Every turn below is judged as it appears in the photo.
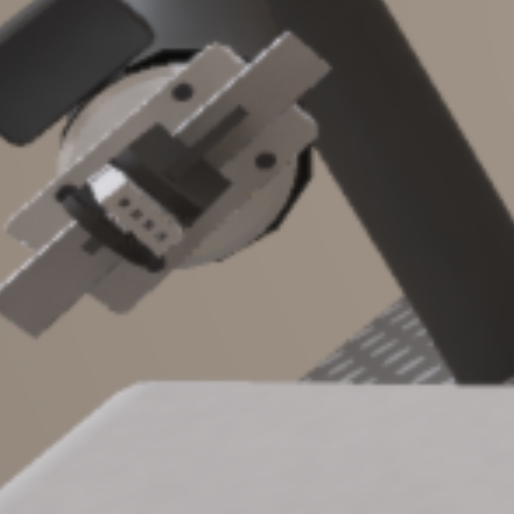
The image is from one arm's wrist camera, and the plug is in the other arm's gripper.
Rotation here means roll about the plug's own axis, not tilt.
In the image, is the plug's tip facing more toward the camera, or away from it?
Toward
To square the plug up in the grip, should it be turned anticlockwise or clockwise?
Anticlockwise
